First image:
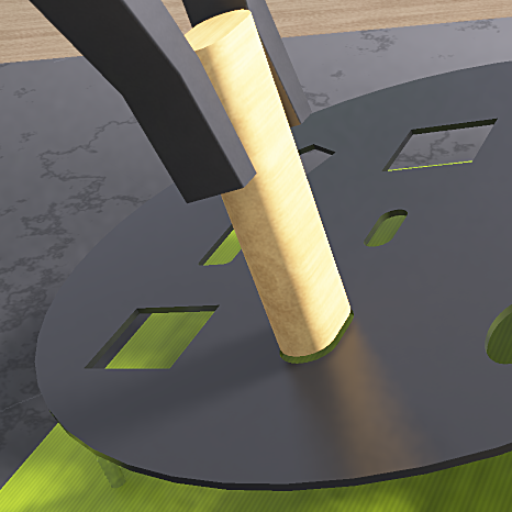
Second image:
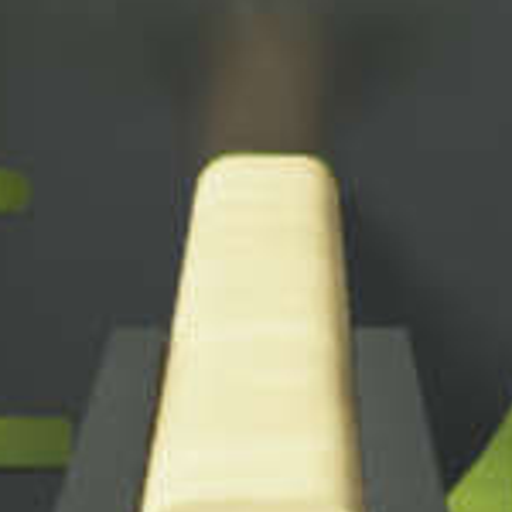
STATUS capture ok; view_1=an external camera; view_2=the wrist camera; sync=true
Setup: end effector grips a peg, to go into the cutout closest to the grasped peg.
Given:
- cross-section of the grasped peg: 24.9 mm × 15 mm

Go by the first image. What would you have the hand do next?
It's lined up and straight, so slide it straight in.
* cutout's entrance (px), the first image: x=316, y=333
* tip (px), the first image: x=315, y=327
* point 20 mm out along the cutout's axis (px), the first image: x=293, y=267
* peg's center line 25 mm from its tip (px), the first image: x=285, y=244
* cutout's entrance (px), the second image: x=268, y=191
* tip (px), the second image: x=267, y=195
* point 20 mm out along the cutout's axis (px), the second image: x=265, y=249
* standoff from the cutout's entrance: 2 mm
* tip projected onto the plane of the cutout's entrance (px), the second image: x=267, y=190
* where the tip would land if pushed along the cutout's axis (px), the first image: x=317, y=332
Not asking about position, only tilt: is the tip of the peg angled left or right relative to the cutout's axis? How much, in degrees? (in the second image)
left, 0.1 deg
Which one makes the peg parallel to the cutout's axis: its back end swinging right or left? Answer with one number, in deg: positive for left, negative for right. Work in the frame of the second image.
0.1
